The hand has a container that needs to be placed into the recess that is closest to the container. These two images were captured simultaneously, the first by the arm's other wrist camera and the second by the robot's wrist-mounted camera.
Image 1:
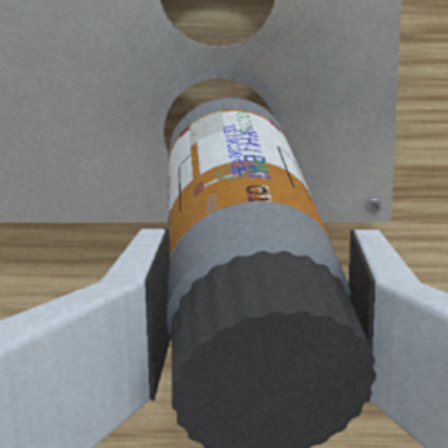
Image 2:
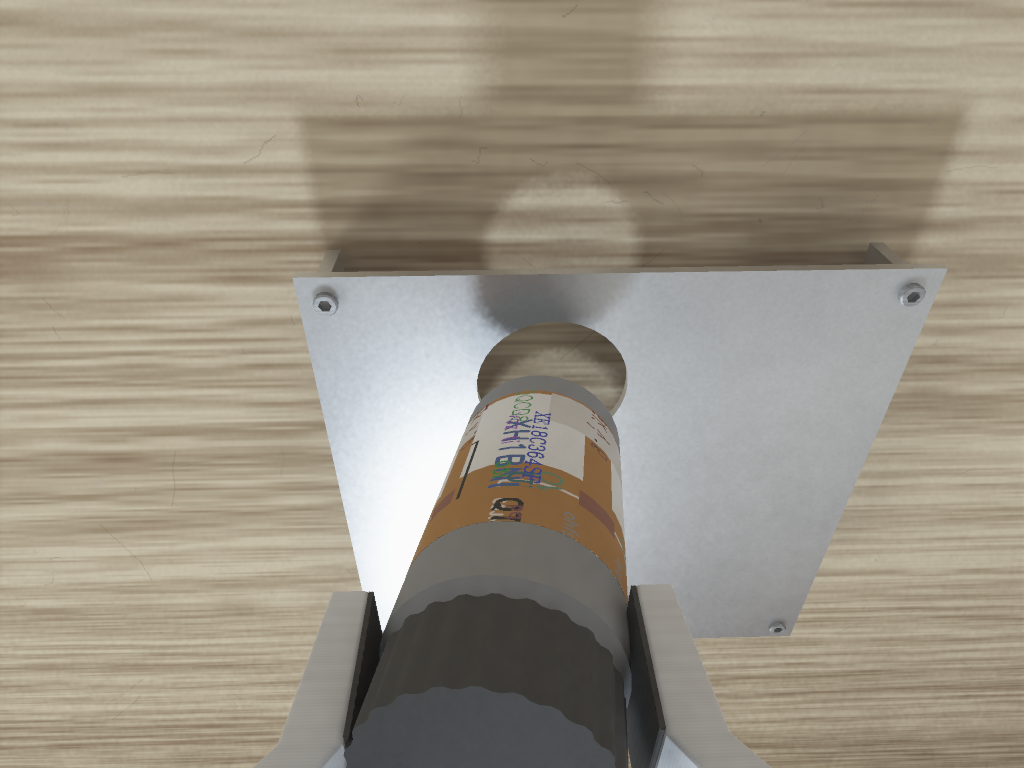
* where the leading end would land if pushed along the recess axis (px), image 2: (537, 388)
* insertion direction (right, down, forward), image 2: [-0.03, -0.59, 0.80]
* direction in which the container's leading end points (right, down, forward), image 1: [-0.13, -0.39, 0.91]
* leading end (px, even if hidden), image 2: (542, 441)
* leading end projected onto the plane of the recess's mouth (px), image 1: (230, 133)
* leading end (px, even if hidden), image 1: (227, 148)

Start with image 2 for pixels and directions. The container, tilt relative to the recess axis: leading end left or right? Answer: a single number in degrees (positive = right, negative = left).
7

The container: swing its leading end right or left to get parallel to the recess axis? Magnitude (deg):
left, 7 degrees
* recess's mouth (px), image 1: (219, 134)

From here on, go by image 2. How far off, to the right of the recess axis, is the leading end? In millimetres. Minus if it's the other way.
-3.2

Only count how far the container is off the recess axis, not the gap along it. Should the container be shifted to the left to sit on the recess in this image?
No
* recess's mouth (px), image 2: (552, 386)
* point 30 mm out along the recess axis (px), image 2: (564, 486)
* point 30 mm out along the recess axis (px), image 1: (210, 164)

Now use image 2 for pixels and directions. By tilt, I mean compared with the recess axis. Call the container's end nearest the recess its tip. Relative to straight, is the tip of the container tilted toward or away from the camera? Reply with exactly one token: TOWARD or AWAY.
AWAY

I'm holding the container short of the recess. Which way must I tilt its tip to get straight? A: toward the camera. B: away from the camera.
A
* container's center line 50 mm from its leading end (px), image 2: (510, 630)
